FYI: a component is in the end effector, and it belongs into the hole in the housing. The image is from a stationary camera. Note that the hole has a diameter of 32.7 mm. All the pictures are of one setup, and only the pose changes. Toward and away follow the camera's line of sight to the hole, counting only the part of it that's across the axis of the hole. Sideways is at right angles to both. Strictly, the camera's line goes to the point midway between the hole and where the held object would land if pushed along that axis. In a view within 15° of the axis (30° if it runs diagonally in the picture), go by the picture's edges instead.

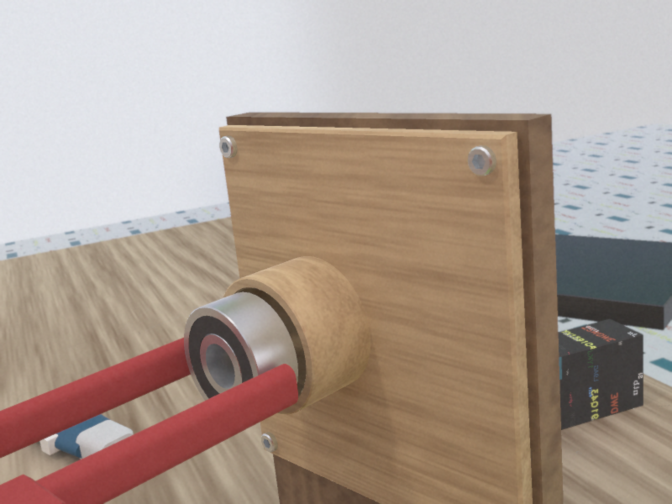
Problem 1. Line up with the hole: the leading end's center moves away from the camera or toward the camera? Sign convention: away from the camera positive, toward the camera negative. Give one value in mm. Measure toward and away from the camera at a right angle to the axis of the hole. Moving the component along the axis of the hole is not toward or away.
0.0
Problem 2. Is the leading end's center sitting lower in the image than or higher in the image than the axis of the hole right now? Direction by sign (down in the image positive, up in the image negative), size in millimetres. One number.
0.0
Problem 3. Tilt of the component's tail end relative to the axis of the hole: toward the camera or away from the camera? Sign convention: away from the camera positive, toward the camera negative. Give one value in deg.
0.0
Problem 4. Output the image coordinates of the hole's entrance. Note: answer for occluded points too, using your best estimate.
(263, 346)

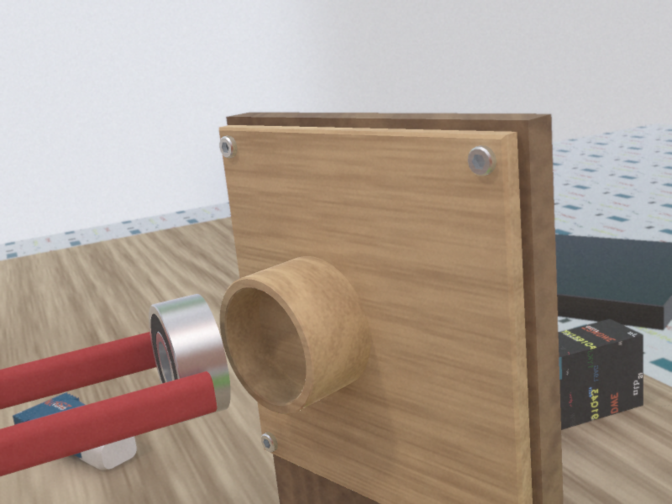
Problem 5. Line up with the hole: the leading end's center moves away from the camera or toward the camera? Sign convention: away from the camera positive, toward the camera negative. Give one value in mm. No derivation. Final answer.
-10.3
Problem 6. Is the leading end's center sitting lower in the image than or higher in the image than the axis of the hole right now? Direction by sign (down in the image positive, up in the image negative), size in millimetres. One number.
-4.5
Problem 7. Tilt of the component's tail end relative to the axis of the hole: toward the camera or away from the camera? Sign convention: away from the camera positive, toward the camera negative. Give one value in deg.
17.8
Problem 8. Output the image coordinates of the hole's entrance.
(263, 346)

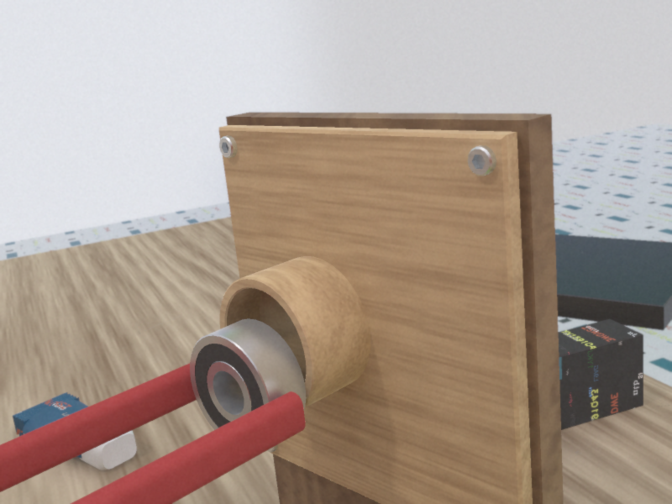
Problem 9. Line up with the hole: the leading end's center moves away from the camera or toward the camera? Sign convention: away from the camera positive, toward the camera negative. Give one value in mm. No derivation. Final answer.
-4.1
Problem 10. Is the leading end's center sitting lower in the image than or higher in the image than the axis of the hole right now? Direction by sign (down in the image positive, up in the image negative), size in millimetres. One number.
6.8
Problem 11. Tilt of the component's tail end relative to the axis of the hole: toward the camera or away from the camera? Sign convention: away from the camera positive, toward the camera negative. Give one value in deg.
-2.6
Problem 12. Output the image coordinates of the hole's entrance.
(263, 346)

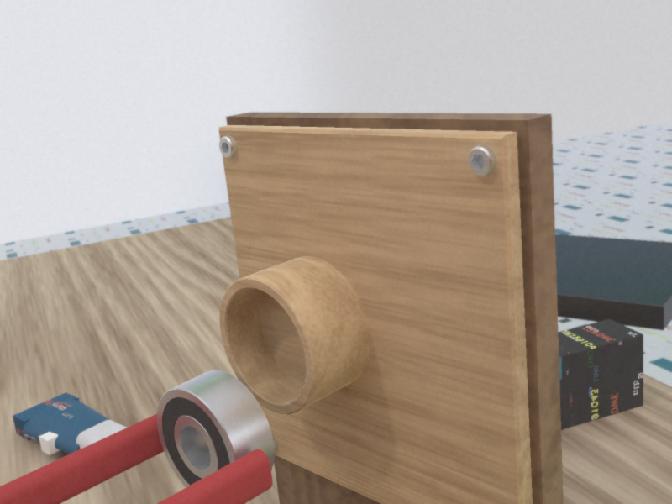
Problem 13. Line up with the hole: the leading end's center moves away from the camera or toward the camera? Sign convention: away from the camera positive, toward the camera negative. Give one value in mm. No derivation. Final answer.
-9.2
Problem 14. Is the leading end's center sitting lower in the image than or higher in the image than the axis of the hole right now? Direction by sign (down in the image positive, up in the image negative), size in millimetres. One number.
15.6
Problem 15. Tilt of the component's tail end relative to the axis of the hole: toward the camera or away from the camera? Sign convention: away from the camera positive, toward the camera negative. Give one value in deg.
-2.6
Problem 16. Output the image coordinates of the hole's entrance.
(263, 346)

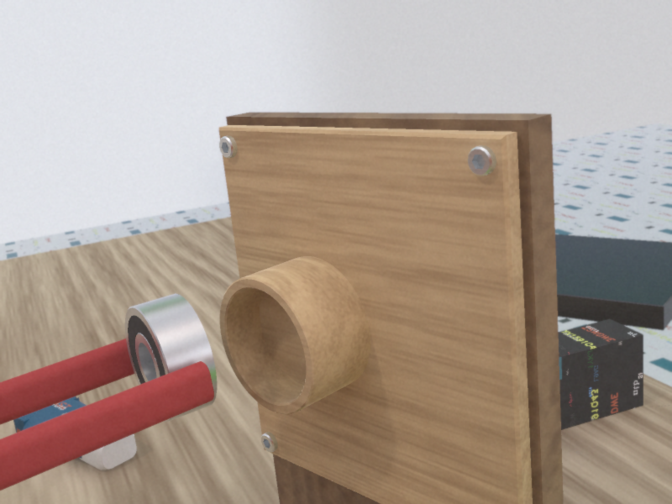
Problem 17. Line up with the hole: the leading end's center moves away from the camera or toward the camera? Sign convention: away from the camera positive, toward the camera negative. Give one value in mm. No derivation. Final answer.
-15.9
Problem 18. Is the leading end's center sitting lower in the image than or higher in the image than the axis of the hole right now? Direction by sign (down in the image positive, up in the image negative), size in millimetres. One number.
-7.0
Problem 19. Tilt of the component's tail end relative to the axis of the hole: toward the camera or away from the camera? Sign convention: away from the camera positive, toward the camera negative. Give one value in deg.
10.8
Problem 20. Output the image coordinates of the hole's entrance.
(263, 346)

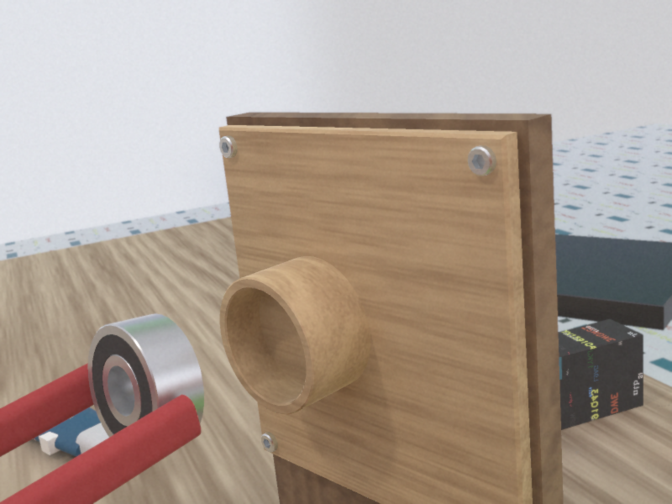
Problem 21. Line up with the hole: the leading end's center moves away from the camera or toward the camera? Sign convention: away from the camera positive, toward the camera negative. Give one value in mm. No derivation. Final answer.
-2.1
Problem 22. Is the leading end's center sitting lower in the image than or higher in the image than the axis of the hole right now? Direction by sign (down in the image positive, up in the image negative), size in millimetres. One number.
-2.9
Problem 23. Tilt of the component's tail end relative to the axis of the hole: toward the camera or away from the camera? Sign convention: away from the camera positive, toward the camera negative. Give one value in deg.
-3.2
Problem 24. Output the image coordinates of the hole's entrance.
(263, 346)

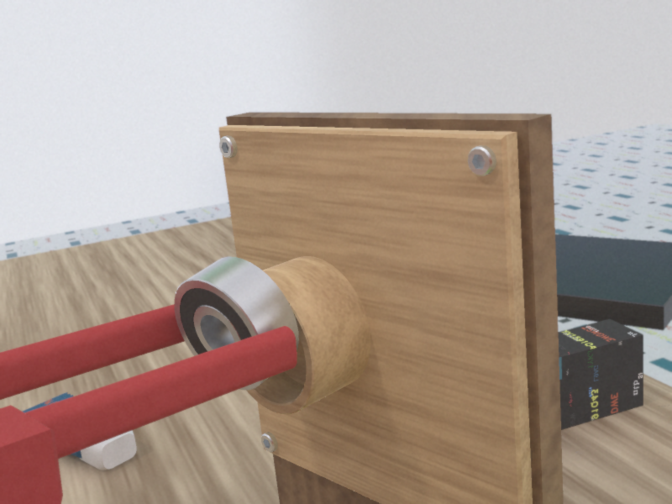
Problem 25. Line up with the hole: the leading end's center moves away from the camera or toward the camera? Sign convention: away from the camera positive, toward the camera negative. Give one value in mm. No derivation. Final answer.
6.6
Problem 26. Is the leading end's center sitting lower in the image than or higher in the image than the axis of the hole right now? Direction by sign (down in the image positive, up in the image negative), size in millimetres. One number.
-9.7
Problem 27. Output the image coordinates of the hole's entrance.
(263, 346)

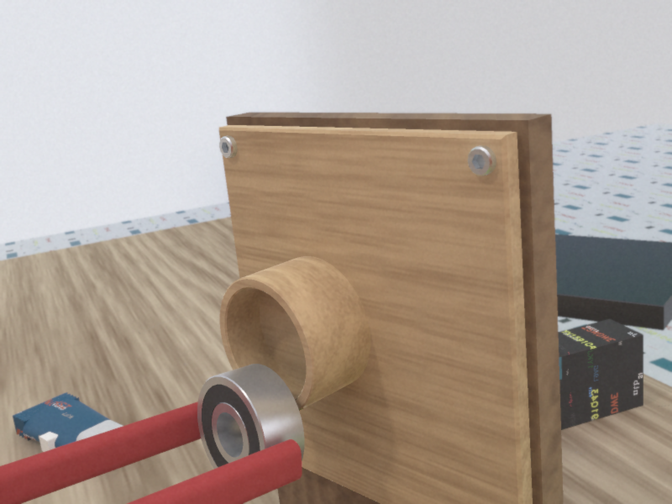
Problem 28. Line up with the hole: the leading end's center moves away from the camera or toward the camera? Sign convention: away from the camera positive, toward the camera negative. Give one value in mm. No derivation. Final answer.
-10.6
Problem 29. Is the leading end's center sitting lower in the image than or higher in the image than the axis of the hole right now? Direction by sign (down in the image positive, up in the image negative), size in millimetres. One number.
18.4
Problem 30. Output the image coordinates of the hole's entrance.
(263, 346)
